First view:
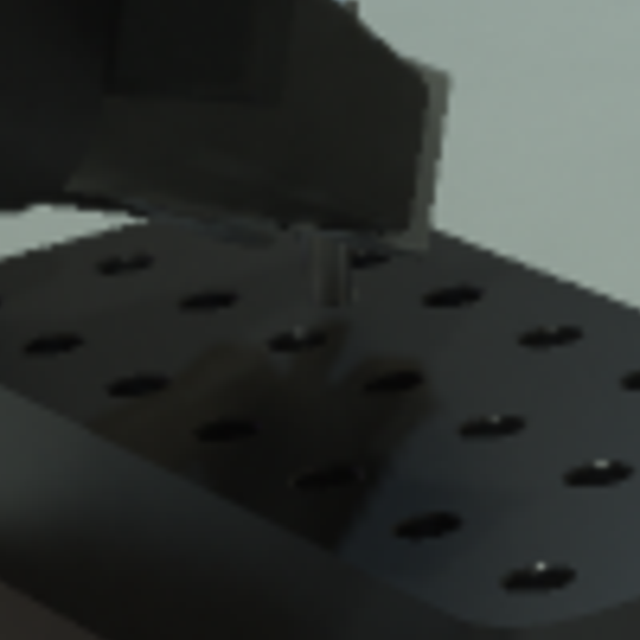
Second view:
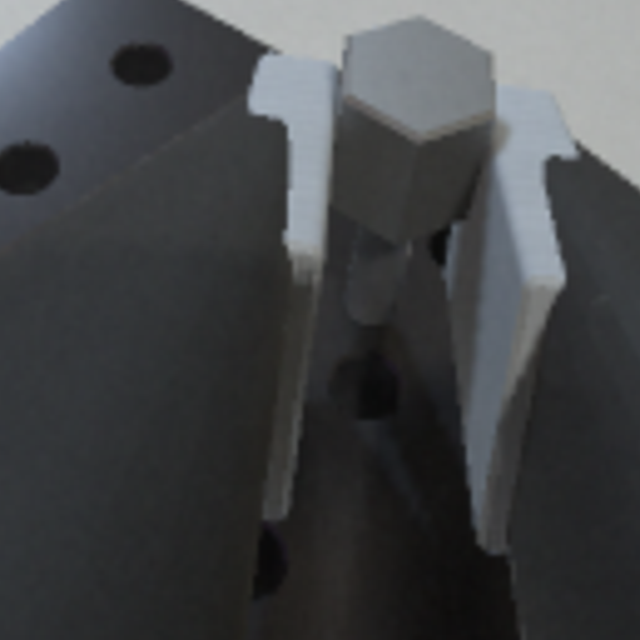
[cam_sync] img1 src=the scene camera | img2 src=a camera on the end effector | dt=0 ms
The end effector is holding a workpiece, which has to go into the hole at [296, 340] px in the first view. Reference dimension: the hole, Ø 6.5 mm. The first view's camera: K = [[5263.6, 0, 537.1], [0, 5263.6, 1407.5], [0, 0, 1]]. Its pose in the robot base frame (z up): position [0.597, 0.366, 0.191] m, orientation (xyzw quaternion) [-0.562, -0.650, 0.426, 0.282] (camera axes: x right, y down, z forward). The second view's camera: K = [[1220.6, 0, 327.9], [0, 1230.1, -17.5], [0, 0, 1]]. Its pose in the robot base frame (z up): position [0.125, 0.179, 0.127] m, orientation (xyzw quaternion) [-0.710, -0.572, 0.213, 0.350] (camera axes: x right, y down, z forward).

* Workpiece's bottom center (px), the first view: (331, 301)
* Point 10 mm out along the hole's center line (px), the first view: (284, 249)
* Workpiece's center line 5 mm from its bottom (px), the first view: (324, 255)
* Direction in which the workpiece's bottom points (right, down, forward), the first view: [0.11, 0.87, 0.48]
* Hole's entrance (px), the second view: (365, 385)
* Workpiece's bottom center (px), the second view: (370, 304)
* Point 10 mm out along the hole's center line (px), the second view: (379, 325)
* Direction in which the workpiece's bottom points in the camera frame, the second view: [-0.10, 0.74, 0.66]
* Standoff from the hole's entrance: 2.0 mm
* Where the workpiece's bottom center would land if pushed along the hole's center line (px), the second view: (368, 316)
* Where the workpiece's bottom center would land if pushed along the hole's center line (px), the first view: (333, 318)
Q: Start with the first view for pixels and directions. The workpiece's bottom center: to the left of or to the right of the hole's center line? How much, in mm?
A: Right, 4.2 mm
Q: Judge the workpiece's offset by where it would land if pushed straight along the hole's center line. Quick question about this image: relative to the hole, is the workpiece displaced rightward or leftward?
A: It's displaced rightward.
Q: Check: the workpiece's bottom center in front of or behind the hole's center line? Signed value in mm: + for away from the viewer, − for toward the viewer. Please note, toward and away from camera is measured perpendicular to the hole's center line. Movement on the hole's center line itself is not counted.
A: +6.1
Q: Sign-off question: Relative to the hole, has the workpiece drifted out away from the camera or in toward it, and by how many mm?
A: Out away from the camera, 6.1 mm
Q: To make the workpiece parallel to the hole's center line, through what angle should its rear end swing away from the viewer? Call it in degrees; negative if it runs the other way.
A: 0
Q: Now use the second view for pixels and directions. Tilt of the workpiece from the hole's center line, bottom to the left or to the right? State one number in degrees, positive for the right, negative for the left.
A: 0
